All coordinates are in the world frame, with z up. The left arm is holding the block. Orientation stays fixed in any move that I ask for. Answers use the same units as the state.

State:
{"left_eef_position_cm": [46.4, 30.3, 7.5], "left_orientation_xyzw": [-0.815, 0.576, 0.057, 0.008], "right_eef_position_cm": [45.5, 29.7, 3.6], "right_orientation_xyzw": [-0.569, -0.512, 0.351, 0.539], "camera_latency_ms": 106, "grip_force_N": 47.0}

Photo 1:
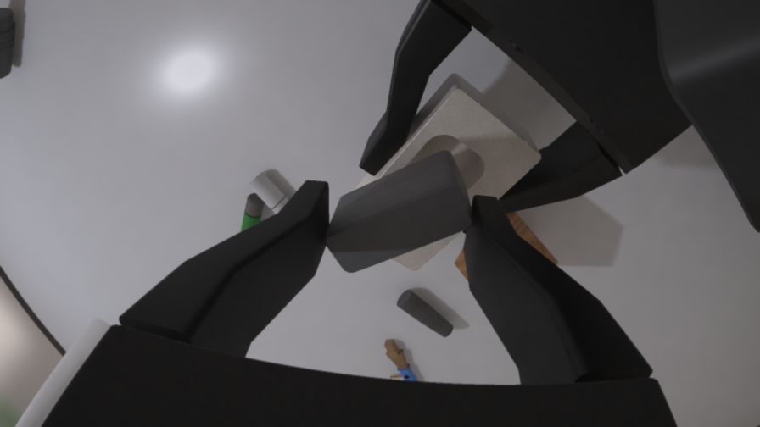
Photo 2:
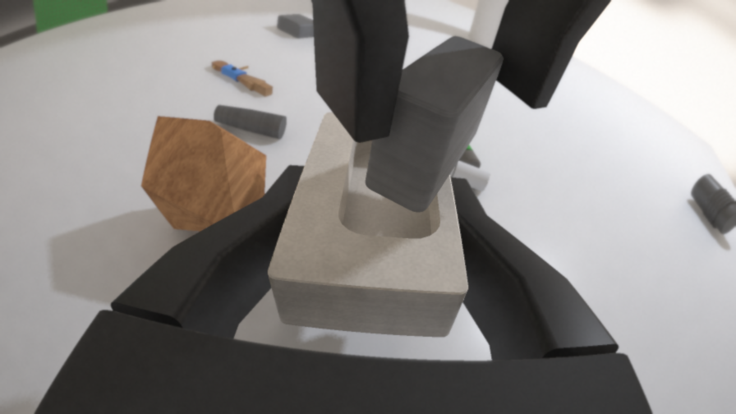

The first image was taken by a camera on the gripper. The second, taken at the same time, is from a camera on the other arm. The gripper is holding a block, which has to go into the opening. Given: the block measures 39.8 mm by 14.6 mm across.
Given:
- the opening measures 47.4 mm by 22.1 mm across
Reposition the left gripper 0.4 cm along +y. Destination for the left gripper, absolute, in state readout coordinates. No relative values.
[46.4, 30.7, 7.5]

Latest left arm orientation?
[-0.815, 0.576, 0.057, 0.008]
